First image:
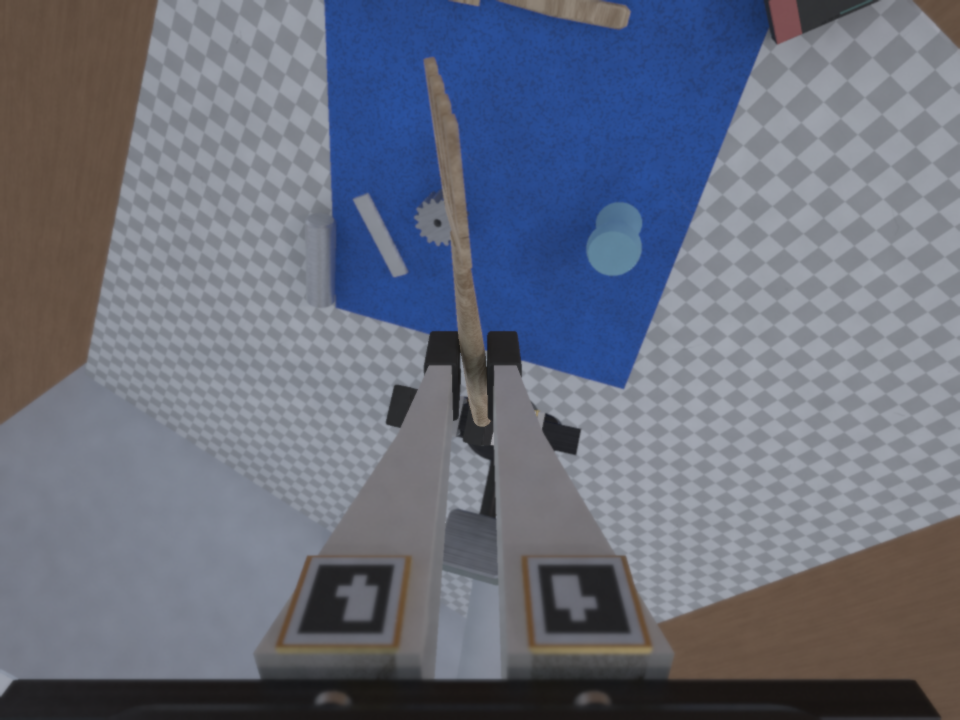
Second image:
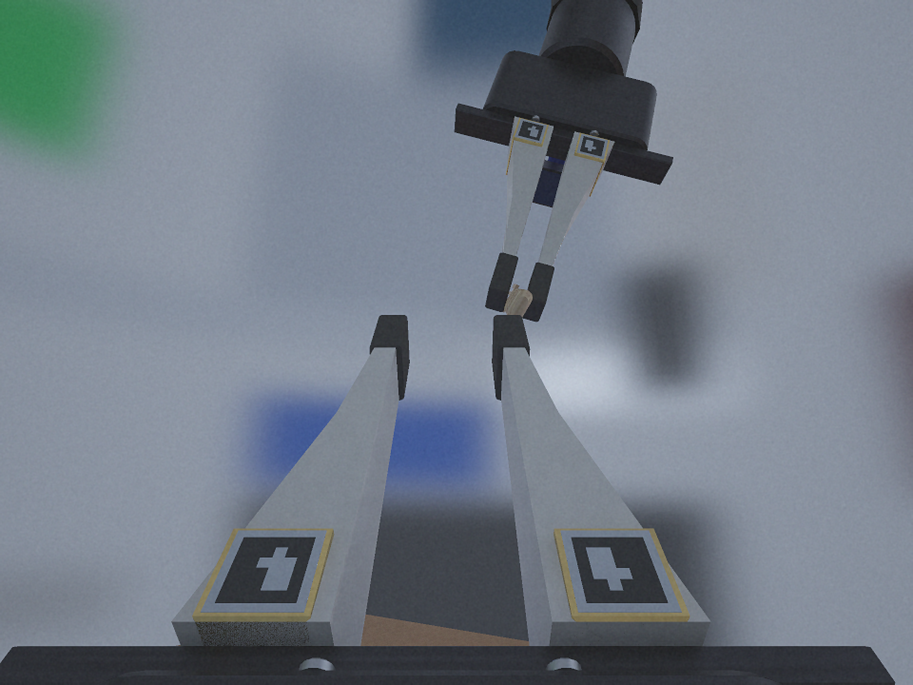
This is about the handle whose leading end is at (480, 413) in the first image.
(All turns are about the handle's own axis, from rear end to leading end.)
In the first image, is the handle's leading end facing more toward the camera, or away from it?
away
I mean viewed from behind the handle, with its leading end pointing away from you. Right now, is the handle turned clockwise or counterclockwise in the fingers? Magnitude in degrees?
counterclockwise, 14°
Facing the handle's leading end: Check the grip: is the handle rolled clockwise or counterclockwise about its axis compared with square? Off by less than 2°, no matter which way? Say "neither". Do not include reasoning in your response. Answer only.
clockwise
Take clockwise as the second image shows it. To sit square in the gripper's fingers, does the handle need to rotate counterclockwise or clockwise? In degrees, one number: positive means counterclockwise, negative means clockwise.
14
